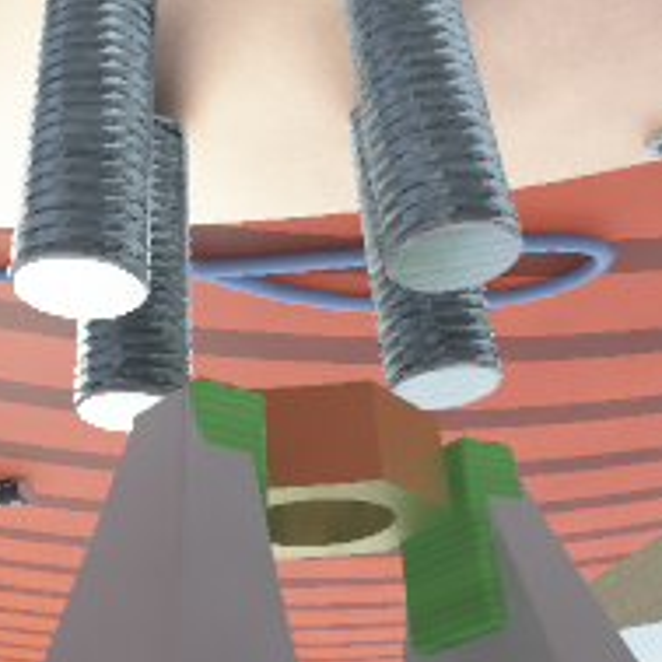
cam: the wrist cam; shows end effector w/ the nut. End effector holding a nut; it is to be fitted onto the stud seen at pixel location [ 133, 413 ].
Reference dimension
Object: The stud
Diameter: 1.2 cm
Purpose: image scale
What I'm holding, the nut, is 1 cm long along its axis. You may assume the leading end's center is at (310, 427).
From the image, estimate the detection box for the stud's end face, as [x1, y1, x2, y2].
[75, 392, 191, 433]
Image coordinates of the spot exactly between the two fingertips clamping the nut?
(331, 437)
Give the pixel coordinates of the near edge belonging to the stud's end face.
(129, 392)
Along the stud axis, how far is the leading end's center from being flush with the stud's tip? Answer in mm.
7.6 mm
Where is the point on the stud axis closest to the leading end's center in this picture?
(132, 477)
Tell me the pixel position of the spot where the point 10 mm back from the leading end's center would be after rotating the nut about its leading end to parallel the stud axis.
(319, 523)
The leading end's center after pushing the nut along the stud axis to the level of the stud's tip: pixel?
(303, 358)
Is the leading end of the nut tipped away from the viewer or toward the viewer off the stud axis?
Away
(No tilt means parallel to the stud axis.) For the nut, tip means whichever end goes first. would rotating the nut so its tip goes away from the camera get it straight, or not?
no
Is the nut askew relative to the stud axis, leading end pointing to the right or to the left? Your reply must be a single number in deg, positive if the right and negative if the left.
1
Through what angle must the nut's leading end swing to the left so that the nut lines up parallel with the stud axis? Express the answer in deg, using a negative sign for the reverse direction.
1
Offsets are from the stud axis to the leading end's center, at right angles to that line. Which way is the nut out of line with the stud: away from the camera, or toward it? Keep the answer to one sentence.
It is out of line toward the camera.
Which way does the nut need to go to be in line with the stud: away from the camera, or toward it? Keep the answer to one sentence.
It needs to go away from the camera.
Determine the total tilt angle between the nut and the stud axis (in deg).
3 degrees
